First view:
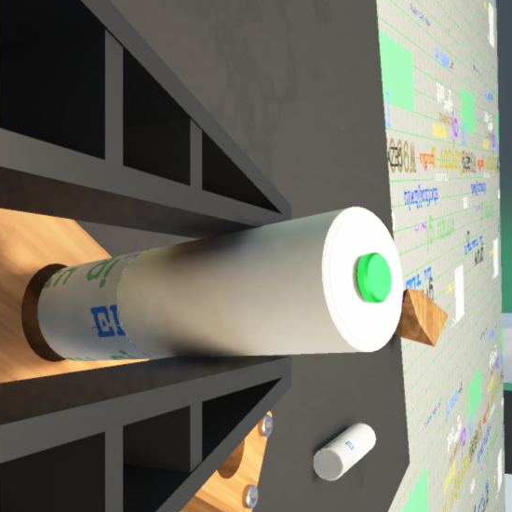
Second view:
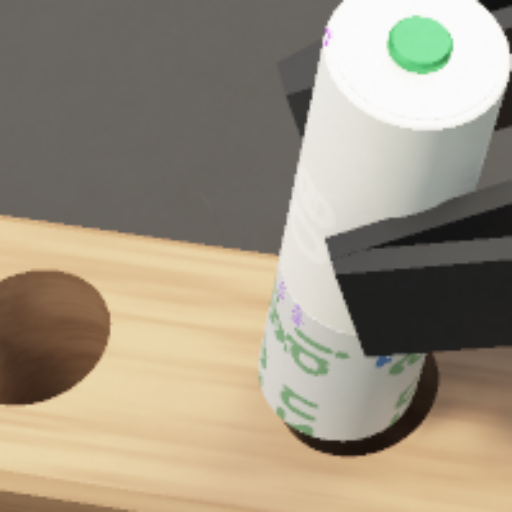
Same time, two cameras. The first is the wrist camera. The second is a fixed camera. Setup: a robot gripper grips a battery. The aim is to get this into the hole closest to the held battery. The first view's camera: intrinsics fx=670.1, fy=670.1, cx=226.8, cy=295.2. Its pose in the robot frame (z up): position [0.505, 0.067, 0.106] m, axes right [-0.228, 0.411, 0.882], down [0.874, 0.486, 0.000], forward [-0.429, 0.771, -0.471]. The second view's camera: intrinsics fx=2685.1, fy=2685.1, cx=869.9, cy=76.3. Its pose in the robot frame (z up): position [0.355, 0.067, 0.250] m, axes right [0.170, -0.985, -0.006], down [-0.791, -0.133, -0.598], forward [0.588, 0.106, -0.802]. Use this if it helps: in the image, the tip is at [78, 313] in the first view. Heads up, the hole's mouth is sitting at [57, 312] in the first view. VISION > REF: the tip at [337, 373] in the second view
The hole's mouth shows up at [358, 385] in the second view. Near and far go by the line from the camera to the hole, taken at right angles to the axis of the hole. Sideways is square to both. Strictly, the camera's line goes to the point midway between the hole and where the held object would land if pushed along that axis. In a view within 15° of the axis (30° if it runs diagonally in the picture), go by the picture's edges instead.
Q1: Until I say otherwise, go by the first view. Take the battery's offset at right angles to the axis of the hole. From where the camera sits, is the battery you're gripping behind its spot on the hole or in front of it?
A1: Behind

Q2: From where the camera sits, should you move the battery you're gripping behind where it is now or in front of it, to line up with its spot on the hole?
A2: In front

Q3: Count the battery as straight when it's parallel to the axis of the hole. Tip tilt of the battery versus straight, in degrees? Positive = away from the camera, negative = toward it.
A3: +16°

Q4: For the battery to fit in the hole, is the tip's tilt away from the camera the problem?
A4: Yes

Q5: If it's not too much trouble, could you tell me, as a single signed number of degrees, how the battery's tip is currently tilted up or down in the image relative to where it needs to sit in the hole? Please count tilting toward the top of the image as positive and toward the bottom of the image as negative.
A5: -4°

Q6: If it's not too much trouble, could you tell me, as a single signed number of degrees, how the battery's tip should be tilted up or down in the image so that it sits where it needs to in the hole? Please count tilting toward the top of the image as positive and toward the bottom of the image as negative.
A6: +4°
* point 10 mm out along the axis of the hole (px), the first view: [111, 313]
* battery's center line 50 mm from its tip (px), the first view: [368, 278]
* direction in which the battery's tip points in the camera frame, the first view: [-0.72, 0.09, 0.69]
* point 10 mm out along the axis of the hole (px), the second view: [340, 328]
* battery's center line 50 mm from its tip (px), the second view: [418, 49]
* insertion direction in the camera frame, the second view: [0.01, 0.60, 0.80]
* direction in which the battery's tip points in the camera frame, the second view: [-0.28, 0.58, 0.77]
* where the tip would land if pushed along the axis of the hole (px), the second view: [342, 389]
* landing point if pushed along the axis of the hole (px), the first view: [64, 313]
